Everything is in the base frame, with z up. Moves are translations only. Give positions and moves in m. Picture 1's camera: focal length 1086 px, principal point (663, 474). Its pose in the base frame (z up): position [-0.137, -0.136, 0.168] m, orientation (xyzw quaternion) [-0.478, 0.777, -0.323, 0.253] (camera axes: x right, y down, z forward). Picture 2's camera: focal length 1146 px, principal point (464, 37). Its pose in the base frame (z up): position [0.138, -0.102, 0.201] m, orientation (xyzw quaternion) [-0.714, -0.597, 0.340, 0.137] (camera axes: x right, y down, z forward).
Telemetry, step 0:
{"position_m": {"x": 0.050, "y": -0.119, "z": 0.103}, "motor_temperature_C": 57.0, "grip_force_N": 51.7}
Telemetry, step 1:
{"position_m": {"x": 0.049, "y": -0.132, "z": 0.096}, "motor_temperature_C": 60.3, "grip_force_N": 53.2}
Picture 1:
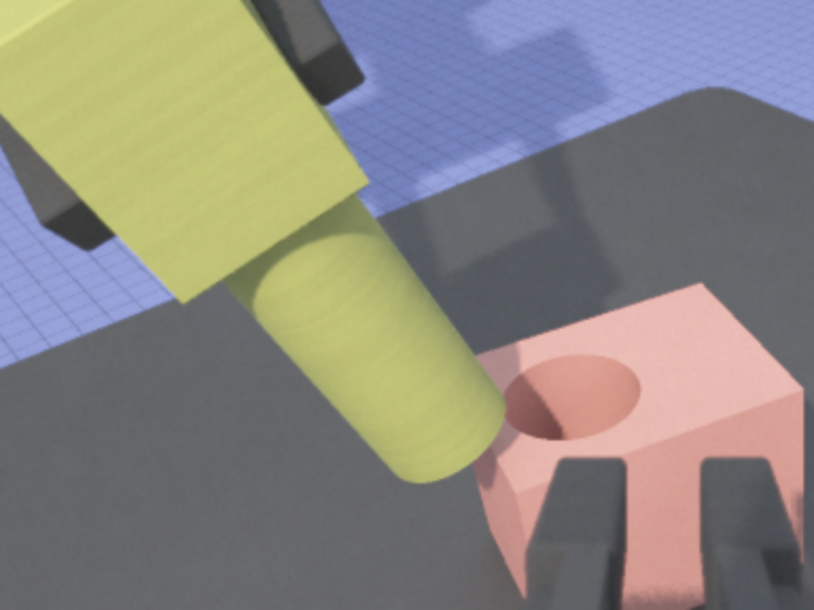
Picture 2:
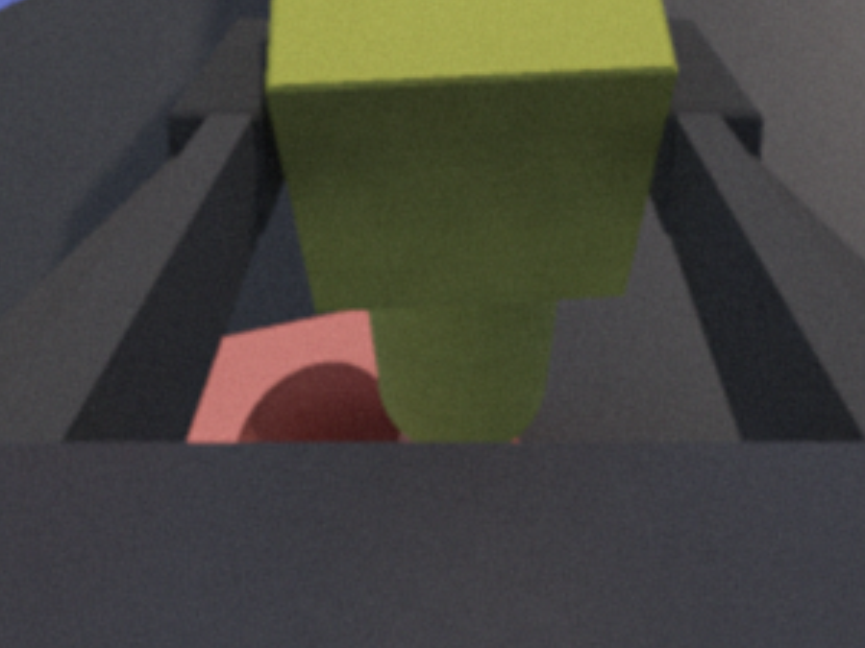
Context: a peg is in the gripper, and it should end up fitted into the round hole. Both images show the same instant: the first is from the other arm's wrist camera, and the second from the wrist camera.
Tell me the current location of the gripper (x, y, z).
{"x": 0.049, "y": -0.132, "z": 0.096}

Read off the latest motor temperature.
60.3 C

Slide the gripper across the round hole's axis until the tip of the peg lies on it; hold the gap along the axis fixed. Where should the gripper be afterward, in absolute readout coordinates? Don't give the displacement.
{"x": 0.055, "y": -0.162, "z": 0.096}
